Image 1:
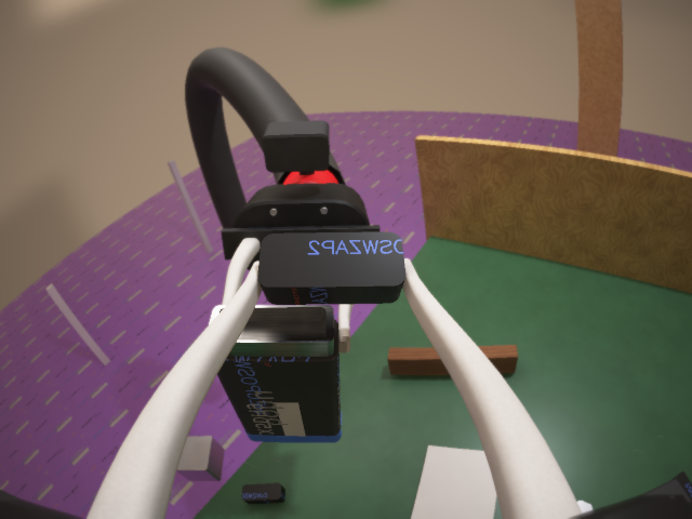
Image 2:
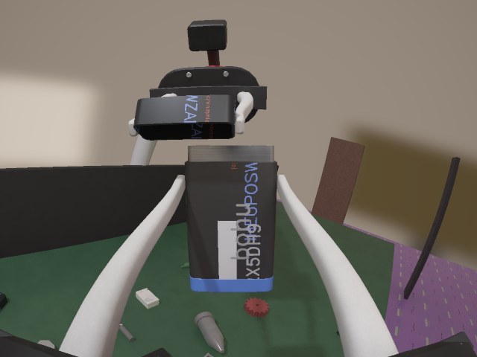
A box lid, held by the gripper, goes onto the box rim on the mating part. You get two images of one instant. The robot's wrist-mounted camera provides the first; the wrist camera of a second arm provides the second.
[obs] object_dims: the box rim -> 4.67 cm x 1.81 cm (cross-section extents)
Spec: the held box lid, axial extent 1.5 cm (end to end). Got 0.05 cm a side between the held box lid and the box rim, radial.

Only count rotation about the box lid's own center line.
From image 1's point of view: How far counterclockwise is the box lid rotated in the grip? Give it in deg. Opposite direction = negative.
0
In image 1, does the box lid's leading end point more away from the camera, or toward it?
away
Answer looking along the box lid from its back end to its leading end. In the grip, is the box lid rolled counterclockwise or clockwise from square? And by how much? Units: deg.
0°
